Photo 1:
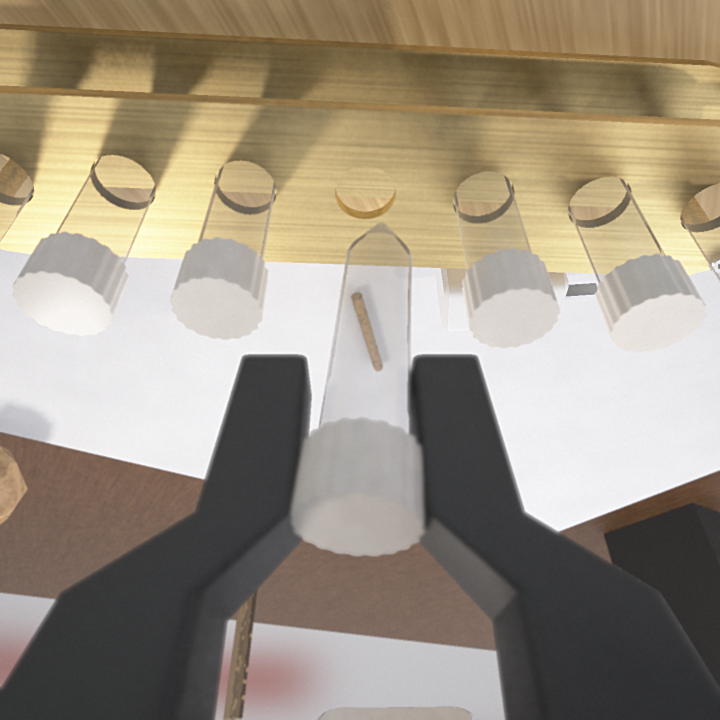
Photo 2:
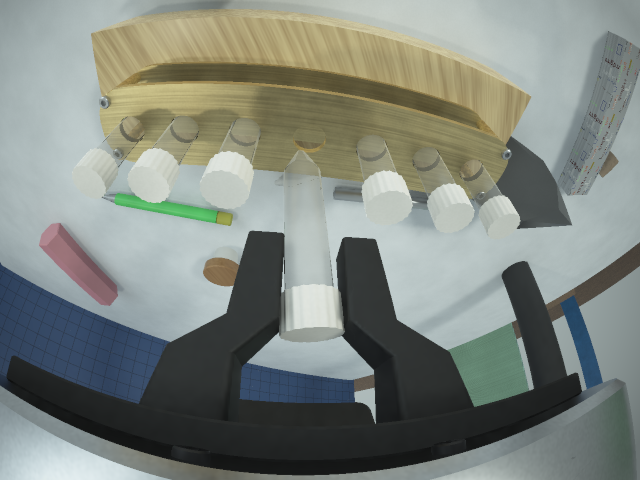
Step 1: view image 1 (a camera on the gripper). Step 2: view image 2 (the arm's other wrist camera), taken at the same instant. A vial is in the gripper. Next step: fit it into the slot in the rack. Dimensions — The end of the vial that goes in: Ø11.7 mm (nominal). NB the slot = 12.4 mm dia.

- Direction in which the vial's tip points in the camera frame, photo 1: [0.07, -0.71, 0.70]
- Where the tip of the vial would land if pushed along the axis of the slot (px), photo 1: (380, 195)
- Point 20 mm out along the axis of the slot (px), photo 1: (366, 259)
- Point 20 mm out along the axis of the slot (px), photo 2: (309, 170)
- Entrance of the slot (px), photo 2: (309, 138)
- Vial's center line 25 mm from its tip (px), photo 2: (304, 209)

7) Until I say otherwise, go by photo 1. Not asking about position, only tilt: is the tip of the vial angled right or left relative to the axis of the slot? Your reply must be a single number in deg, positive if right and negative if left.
+4.0

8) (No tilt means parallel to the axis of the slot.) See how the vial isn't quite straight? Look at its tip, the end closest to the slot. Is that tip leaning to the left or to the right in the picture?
Right
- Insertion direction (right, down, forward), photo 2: [0.00, -0.77, 0.64]

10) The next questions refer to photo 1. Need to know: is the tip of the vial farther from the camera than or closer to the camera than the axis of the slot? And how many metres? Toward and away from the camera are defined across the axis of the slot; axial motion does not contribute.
0.0005 m farther
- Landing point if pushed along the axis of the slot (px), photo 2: (301, 137)
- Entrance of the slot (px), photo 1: (365, 193)
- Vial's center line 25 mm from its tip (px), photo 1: (374, 314)
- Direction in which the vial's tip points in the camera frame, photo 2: [-0.06, -0.83, 0.55]
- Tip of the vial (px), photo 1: (381, 229)
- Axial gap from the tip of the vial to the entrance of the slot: 0.0110 m

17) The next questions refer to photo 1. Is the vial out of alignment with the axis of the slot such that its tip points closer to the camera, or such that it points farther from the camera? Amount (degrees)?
6.5° farther

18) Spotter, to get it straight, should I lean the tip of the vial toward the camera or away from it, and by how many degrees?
Toward the camera, 6.5°
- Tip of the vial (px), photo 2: (300, 153)
